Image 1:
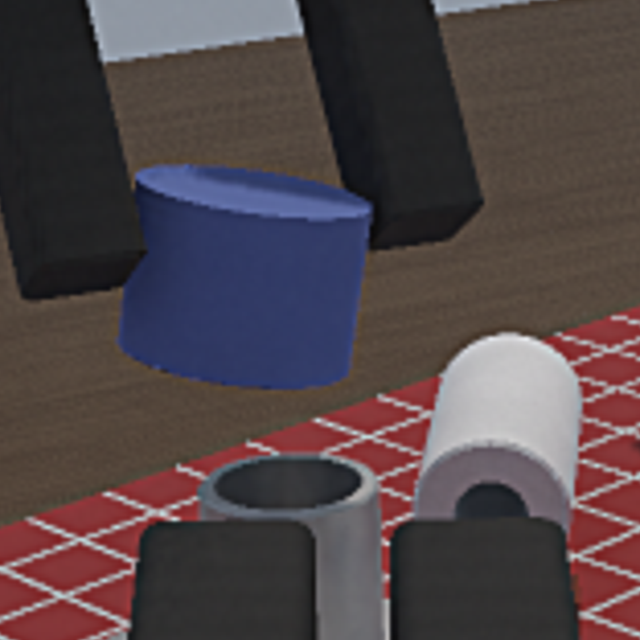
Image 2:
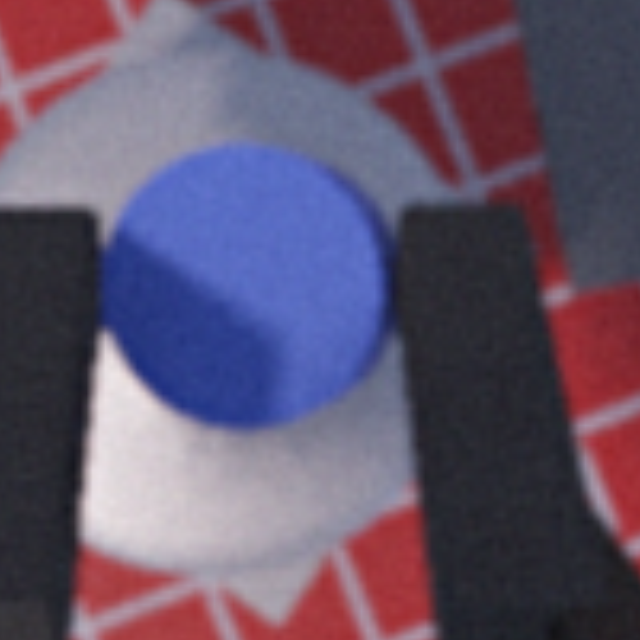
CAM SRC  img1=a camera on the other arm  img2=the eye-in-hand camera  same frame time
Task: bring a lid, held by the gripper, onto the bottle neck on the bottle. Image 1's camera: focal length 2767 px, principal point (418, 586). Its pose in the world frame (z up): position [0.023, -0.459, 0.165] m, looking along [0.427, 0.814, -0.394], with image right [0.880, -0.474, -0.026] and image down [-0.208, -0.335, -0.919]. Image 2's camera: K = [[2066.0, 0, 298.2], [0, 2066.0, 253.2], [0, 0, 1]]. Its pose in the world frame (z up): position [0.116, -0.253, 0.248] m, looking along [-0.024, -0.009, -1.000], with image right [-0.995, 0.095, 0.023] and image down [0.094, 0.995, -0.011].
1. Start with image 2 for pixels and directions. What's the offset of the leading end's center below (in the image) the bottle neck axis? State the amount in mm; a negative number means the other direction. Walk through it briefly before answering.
Leading end at (275, 284), bottle neck at (207, 317)
Gap along the axis ≈ 13.4 mm
Pushed straight on, it lands at (273, 283)
Its miss has a component of 33.4 px up in the image
Scale that way ≈ 12.03 px/mm
Offset = 33.4 / 12.03 = 2.8 mm
Answer: -2.8
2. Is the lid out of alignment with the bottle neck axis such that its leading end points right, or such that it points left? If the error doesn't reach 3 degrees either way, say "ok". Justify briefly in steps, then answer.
Leading end at (275, 284)
10 mm back along its center line: (250, 286)
If it were straight, that would be at (277, 284)
The difference has a component of 26.4 px left
At about 13.91 px/mm, that's 26.4 / 13.91 = 1.9 mm
Its back end leans asin(1.9 / 10) = 11° that way, so its leading end points right
Answer: Right
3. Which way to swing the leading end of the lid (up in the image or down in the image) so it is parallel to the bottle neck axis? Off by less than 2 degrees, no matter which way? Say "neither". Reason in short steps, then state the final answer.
Leading end at (275, 284)
10 mm back along its center line: (250, 286)
If it were straight, that would be at (277, 284)
The difference has a component of 2.1 px down in the image
At about 13.91 px/mm, that's 2.1 / 13.91 = 0.2 mm
Its back end leans asin(0.2 / 10) = 1° that way, so its leading end points up in the image
Answer: neither
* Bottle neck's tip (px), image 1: (288, 483)
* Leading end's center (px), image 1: (233, 357)
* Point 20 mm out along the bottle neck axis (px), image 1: (278, 267)
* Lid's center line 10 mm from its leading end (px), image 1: (247, 243)
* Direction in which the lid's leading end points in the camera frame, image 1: [-0.14, 0.94, 0.31]
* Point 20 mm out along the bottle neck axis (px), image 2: (202, 322)
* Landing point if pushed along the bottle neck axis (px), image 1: (241, 503)
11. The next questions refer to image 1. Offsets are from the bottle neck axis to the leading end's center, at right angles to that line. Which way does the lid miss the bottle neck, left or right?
left
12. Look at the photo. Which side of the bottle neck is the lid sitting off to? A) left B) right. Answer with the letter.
A
